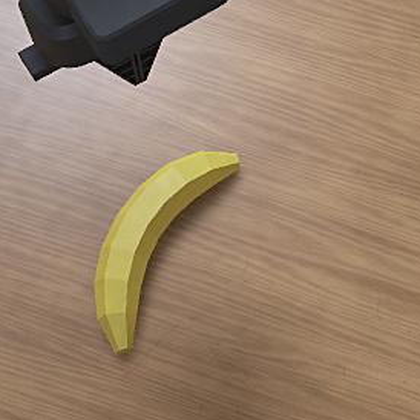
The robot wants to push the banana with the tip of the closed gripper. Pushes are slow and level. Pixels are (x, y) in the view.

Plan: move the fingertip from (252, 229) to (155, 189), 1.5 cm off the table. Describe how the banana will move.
It slides, and turns counterclockwise by about 25° (seen from above).
